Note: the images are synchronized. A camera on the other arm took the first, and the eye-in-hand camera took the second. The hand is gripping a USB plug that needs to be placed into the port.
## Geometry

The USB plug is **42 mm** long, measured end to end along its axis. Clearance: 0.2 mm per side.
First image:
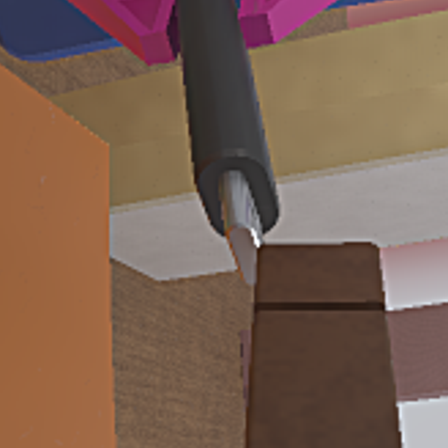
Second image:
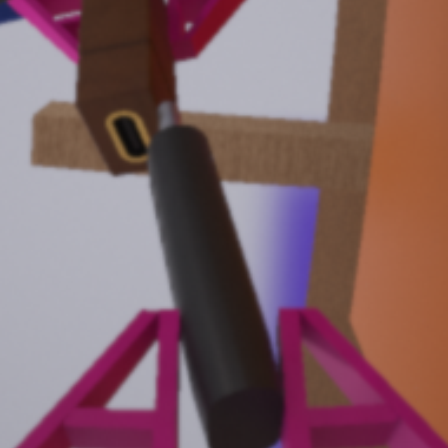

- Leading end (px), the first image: [248, 257]
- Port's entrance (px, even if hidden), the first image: [317, 315]
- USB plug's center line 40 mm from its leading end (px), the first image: [208, 7]
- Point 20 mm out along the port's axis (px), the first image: [314, 192]
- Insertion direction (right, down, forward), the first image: [0.00, 0.54, -0.84]
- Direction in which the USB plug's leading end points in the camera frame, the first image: [0.16, 0.70, -0.69]
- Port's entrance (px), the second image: [130, 137]
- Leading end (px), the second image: [169, 129]
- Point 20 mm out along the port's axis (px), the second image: [132, 275]
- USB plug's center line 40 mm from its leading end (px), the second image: [241, 411]
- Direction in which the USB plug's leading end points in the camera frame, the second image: [-0.16, -0.51, 0.85]
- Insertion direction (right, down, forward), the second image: [-0.06, -0.71, 0.70]
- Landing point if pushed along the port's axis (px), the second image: [168, 109]
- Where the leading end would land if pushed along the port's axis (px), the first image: [246, 279]

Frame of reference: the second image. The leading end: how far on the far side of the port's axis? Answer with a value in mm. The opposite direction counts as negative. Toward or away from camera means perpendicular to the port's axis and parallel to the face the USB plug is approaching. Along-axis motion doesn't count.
-5.2

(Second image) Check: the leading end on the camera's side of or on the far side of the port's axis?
Camera's side

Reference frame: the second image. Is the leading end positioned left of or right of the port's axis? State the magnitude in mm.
Right, 4.8 mm

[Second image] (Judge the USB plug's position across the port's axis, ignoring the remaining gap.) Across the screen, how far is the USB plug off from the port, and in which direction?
4.8 mm to the right

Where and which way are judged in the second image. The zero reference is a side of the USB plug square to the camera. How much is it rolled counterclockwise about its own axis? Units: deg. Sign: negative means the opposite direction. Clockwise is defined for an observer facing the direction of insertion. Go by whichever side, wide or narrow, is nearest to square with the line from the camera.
-8

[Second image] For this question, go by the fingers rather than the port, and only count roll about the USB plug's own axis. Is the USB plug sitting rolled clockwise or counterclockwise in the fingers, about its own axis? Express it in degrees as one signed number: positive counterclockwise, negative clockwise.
1

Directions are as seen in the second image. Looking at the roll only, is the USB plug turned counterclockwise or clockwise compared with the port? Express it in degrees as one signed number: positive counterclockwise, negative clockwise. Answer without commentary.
-12

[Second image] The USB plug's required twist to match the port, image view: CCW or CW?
CCW

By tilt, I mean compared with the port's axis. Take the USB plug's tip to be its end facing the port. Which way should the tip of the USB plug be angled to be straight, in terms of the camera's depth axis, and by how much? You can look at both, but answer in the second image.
Toward the camera, 15°

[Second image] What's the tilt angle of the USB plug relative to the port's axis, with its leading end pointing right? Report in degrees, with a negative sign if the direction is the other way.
-6

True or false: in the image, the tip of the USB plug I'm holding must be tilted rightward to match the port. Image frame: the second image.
True

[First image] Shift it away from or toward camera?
Away

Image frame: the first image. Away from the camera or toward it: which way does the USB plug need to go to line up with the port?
away
